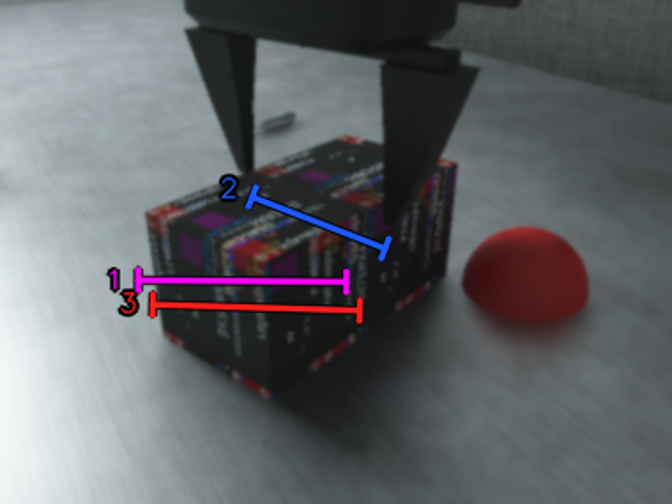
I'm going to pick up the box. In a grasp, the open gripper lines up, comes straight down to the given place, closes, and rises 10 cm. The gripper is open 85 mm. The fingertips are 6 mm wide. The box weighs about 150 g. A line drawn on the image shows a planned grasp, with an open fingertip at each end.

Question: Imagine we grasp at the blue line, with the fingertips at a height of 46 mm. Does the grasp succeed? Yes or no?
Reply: Yes
